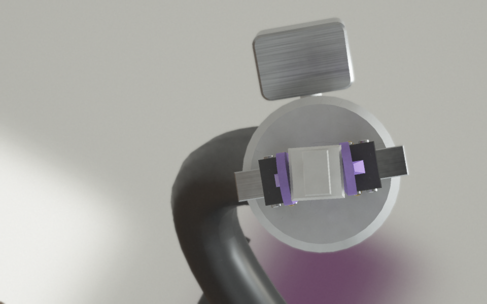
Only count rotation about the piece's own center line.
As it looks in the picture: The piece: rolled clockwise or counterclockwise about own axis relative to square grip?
clockwise
